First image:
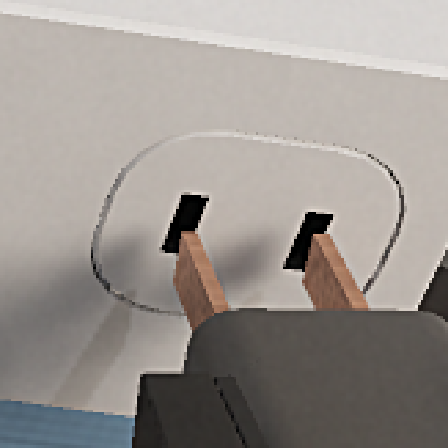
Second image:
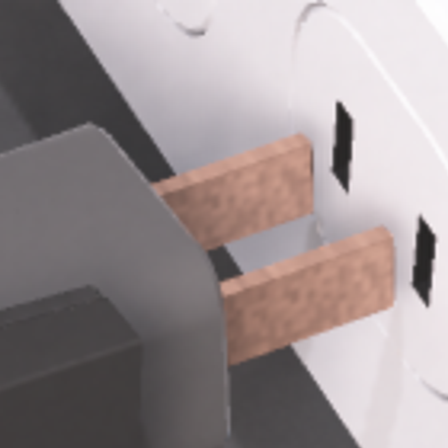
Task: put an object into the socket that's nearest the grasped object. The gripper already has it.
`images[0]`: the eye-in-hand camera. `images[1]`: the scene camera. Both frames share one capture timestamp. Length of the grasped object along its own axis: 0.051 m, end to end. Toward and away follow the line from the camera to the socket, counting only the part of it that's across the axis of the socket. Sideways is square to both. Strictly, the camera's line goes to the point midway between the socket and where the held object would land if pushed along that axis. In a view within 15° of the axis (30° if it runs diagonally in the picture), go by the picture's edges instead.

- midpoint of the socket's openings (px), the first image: (246, 233)
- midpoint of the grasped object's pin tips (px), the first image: (248, 255)
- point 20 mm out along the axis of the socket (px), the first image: (323, 396)
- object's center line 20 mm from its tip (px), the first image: (327, 424)
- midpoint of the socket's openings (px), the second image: (383, 203)
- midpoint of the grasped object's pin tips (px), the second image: (351, 217)
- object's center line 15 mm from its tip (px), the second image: (165, 283)
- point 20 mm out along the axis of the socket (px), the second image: (135, 291)
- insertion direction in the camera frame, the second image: [0.91, -0.36, 0.21]
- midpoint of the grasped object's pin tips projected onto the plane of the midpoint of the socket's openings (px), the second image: (380, 207)
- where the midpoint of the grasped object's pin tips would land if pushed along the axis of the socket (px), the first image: (240, 238)

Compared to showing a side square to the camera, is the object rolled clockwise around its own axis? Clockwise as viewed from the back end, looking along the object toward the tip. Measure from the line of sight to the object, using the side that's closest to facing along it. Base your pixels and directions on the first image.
yes

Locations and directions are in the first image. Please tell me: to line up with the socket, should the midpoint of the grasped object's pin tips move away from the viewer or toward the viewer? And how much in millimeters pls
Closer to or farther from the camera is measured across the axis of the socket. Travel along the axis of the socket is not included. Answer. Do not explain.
0 mm

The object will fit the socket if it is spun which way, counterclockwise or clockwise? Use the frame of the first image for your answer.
clockwise

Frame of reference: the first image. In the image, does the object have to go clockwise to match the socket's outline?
Yes.

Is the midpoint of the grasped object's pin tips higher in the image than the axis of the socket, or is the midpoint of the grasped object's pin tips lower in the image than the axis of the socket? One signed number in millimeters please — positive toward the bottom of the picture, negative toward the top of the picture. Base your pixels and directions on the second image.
0

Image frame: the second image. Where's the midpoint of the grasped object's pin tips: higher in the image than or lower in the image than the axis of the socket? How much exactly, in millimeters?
0 mm
